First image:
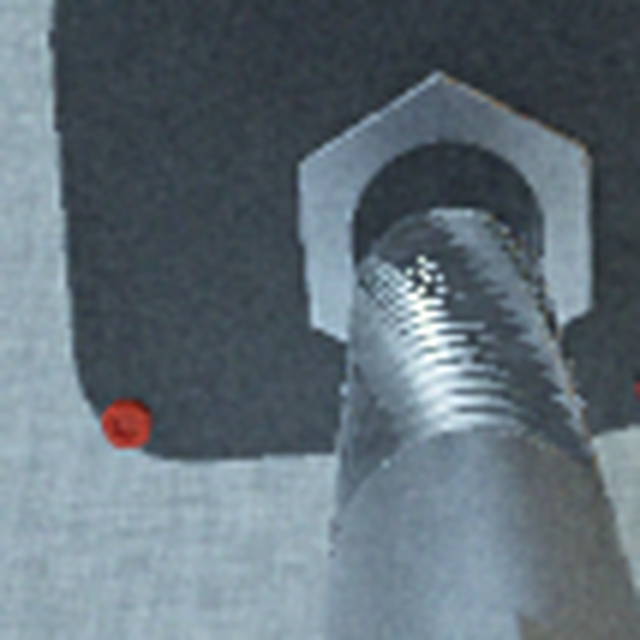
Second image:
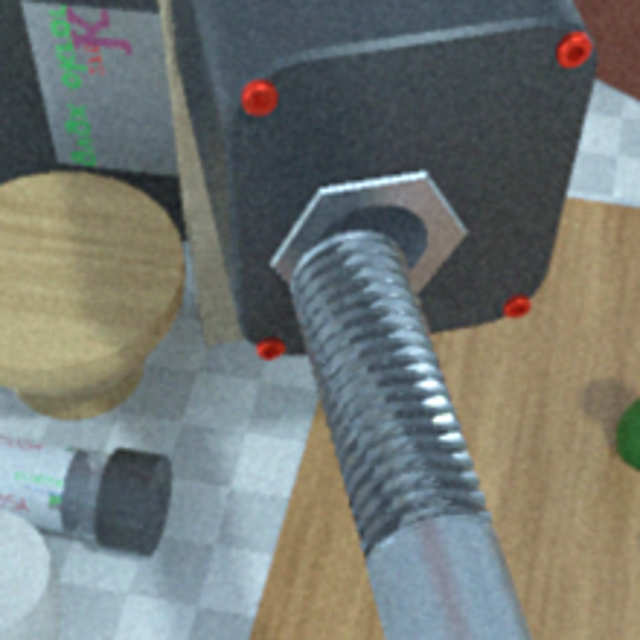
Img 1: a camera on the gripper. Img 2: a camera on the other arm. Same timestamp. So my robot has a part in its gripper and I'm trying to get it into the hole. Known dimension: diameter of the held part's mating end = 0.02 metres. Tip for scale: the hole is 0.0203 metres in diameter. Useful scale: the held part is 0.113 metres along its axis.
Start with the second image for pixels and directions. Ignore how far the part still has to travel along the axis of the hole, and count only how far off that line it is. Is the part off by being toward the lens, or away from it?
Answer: Toward the lens, 2 mm.

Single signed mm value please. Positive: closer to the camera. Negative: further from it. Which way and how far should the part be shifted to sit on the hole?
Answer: -2

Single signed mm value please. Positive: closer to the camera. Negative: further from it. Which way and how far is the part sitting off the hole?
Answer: 2

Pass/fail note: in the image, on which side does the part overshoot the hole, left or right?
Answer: Left

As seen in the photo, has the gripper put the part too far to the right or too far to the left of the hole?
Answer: It has put it too far to the left.
